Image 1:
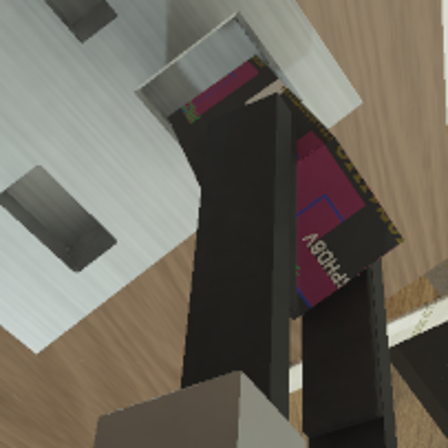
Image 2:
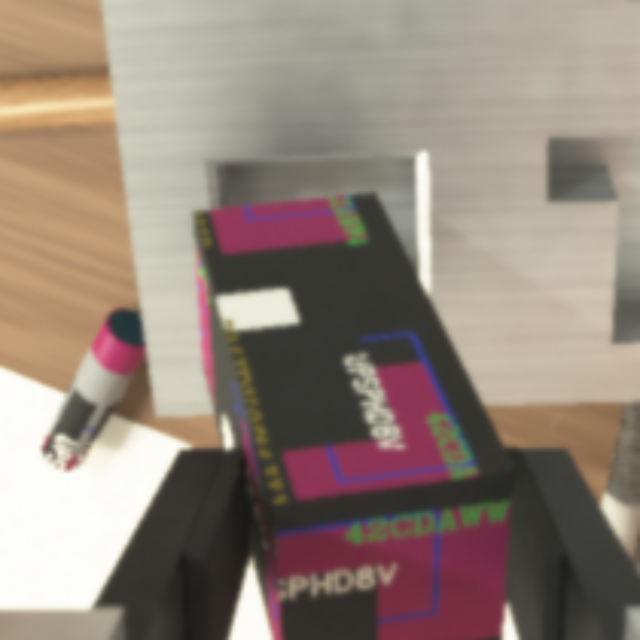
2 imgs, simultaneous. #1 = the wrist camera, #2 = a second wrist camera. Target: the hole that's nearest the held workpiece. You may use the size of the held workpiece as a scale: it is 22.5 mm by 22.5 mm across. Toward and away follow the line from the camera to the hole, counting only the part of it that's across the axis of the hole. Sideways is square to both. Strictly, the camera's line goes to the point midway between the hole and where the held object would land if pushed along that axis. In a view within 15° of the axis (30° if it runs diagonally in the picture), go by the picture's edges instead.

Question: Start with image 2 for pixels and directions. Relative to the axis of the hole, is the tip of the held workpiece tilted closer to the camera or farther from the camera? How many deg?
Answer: farther, 2°
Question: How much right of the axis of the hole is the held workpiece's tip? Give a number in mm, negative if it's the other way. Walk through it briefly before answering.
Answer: Tip at x=287, y=282, hole at x=321, y=252
Gap along the axis ≈ 8.5 mm
Pushed straight in, it lands at x=290, y=249
Its miss has a component of 31.4 px left
Scale that way ≈ 7.76 px/mm
Offset = 31.4 / 7.76 = 4.0 mm
Final answer: -4.0
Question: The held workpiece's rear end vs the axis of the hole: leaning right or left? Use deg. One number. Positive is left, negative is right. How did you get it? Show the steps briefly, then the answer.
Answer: Tip at x=287, y=282
50 mm back along its center line: x=375, y=526
If it were straight, that would be at x=265, y=537
The difference has a component of 109.1 px right
At about 10.16 px/mm, that's 109.1 / 10.16 = 10.7 mm
Its rear end leans asin(10.7 / 50) = 12° that way, so its tip points left
Final answer: -12
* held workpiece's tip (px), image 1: x=241, y=126
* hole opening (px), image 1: x=221, y=96
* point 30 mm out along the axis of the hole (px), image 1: x=268, y=160
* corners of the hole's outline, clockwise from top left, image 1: x=140, y=91, x=236, y=17, x=296, y=100, x=206, y=168
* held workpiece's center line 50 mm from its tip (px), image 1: x=300, y=211
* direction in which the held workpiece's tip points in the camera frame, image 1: [-0.26, -0.32, 0.91]
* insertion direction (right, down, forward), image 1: [-0.38, -0.47, 0.80]
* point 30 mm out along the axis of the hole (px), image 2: x=314, y=380
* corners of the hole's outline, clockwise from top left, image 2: x=215, y=168, x=417, y=160, x=421, y=332, x=232, y=338
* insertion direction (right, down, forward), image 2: [0.00, -0.61, 0.79]
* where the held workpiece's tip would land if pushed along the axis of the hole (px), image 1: x=229, y=110
